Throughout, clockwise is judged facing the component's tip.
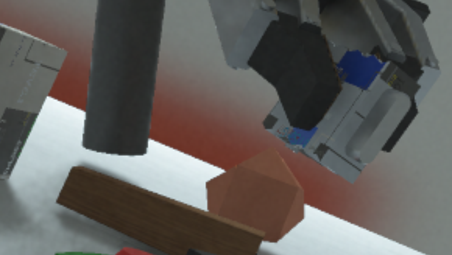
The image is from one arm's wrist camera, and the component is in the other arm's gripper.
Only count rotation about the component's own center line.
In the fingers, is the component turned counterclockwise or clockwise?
clockwise
